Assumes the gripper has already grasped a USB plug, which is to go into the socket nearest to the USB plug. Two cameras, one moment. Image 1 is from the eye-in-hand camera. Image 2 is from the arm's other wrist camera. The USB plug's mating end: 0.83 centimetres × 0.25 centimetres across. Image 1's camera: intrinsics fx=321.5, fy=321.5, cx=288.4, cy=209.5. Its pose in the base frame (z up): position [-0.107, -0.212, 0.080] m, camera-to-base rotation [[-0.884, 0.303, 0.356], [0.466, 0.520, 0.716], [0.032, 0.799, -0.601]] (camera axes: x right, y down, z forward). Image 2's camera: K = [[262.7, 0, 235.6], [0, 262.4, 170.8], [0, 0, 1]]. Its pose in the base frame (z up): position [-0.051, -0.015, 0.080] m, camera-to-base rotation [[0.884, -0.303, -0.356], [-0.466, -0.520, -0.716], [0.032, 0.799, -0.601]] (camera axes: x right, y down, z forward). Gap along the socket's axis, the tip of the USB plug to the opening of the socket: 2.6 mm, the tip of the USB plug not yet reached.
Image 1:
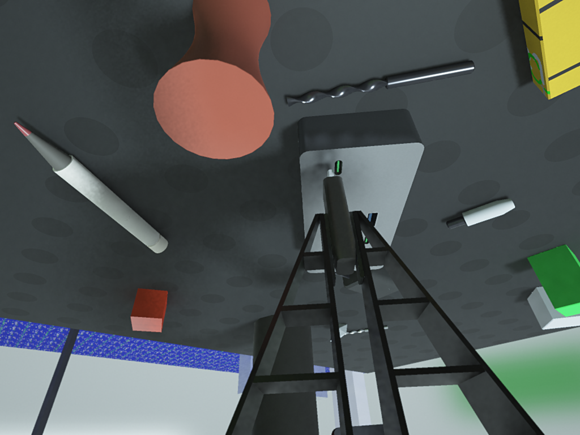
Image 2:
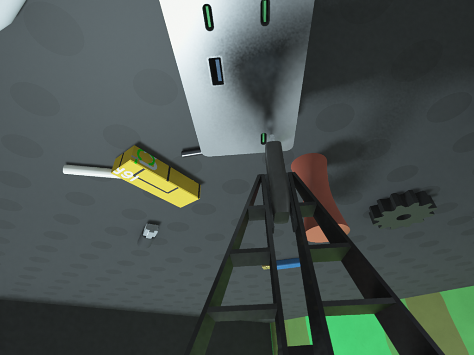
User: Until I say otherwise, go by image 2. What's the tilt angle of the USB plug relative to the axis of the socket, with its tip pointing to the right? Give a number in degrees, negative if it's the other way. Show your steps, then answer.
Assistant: Tip at [271, 139]
30 mm back along its center line: [277, 189]
If it were straight, that would be at [279, 188]
The difference has a component of 1.2 px to the left
At about 2.25 px/mm, that's 1.2 / 2.25 = 0.5 mm
Its rear end leans asin(0.5 / 30) = 1° that way, so its tip points to the right
So: +1

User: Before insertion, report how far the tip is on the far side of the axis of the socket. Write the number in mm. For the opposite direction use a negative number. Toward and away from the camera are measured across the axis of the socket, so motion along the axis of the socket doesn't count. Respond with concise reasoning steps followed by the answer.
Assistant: Image 2: tip at [271, 139], socket at [263, 138]
Image 1: tip at [330, 176], socket at [338, 167]
Let g be the gap along the axis, d the offset away from image 2's camera, and s the offset to the right in image 2
s ≈ 4.0 mm
In image 2 it looks 0.9 mm out along the axis: 0.73 g + 0.69 d - 0.01 s = 0.9
In image 1 it looks 2.8 mm out along the axis: 0.73 g - 0.69 d - 0.03 s = 2.8
Solving: g = 2.6 mm, d = -1.4 mm
So: -1.4

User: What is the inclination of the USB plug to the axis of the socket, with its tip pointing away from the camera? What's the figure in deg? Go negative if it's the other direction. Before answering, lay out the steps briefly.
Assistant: Tip at [271, 139]
30 mm back along its center line: [277, 189]
If it were straight, that would be at [279, 188]
The difference has a component of 1.3 px further from the camera
At about 1.19 px/mm, that's 1.3 / 1.19 = 1.1 mm
Its rear end leans asin(1.1 / 30) = 2° that way, so its tip points nearer to the camera
So: -2

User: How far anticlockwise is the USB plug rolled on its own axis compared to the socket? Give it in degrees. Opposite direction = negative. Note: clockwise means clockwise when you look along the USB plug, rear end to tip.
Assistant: 0
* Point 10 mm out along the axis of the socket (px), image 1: [341, 185]
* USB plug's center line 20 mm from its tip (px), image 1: [336, 212]
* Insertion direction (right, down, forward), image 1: [-0.03, -0.80, 0.60]
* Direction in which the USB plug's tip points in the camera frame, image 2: [-0.02, -0.82, 0.57]
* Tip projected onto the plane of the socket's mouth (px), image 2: [270, 135]
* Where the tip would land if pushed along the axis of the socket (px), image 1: [329, 171]
